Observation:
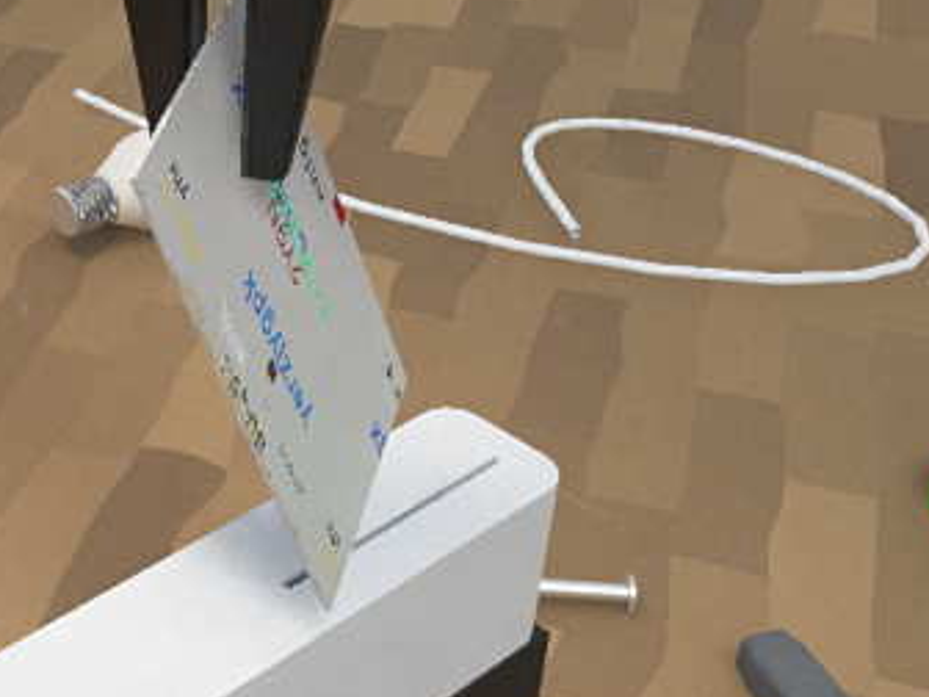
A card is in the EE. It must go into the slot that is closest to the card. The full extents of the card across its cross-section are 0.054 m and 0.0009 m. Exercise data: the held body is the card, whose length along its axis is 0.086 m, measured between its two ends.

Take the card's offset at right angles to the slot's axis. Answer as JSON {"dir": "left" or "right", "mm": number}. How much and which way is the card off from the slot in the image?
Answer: {"dir": "left", "mm": 5.2}
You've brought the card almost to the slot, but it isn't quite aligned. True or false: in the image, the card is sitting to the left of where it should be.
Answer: True
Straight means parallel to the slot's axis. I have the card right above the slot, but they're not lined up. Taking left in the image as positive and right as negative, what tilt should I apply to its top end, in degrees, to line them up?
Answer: -20°
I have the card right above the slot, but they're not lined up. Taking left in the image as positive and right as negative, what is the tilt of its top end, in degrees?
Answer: 20°
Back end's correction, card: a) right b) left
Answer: a
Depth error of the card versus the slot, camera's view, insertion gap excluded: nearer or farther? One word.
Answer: nearer
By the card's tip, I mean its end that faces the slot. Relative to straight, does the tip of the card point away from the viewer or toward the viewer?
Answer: away
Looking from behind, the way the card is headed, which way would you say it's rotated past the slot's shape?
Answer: Counterclockwise.
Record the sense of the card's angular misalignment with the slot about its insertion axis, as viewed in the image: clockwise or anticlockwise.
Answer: anticlockwise
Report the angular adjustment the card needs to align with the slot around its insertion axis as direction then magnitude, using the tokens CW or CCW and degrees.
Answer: CW 29
